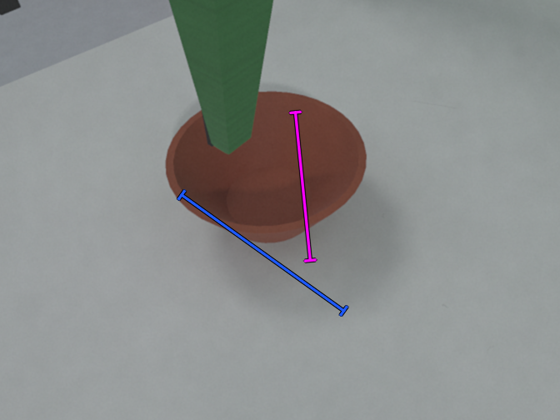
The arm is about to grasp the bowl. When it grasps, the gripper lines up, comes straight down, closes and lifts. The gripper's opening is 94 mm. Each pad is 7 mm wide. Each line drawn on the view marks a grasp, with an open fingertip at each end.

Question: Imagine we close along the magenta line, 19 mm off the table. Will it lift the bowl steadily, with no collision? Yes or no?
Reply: Yes
